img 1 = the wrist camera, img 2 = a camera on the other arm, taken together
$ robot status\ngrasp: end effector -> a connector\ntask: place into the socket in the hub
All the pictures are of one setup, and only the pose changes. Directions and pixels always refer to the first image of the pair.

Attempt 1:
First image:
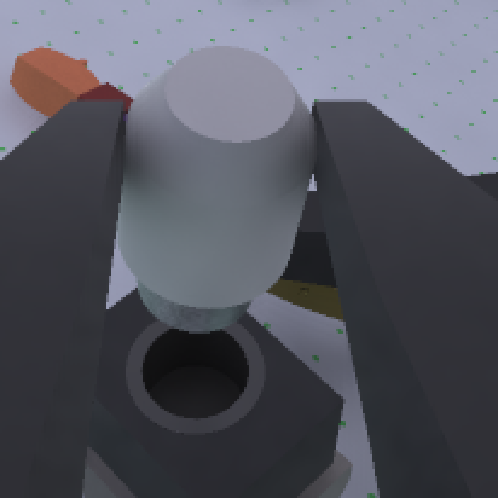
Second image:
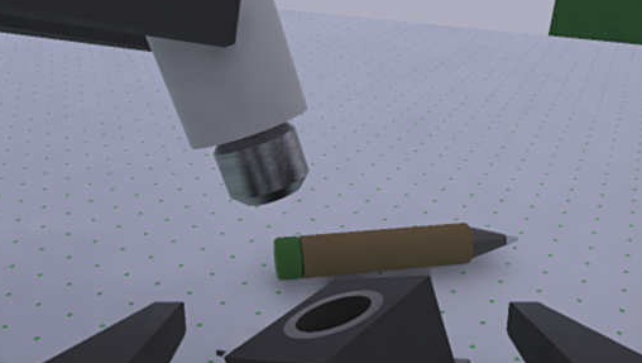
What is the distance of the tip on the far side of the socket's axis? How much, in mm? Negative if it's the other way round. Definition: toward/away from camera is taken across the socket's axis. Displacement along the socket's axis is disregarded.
-3.4

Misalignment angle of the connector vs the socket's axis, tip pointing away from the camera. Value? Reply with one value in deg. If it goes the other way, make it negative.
-0.3

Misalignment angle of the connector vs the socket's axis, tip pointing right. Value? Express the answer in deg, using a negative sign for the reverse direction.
-5.9

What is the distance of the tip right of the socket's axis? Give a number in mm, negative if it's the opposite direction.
-0.1

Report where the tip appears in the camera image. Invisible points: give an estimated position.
[194, 291]

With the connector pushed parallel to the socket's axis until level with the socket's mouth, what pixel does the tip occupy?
[194, 388]

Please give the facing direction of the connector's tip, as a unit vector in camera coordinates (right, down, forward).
[-0.10, 0.68, 0.72]

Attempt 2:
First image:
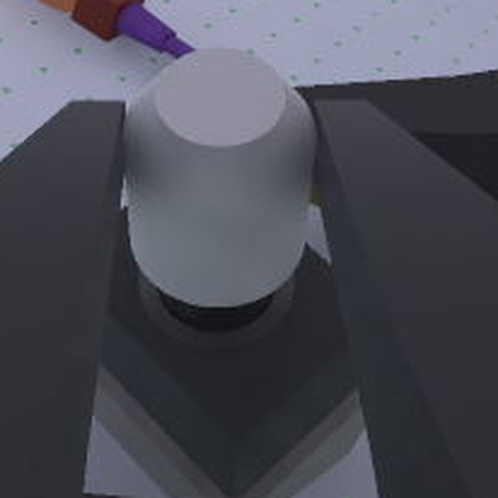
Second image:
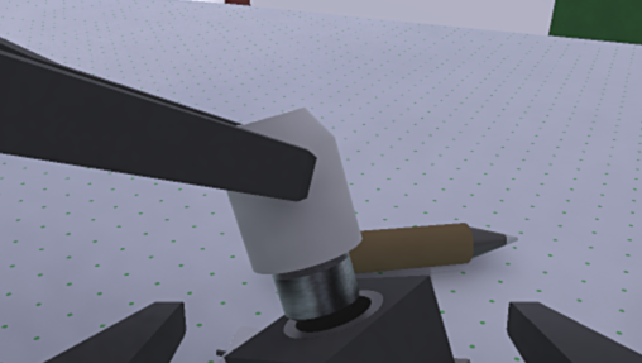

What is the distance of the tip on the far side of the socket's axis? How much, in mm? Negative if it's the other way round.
-1.6

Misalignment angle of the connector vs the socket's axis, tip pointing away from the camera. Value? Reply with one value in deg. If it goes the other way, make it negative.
-2.8

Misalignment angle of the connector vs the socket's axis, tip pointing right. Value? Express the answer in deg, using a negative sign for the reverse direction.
0.2

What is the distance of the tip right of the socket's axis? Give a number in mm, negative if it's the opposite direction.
0.0

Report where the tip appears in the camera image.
[216, 286]

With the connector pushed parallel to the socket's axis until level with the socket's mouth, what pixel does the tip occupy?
[216, 288]

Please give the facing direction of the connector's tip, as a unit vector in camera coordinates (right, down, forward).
[0.00, 0.66, 0.75]
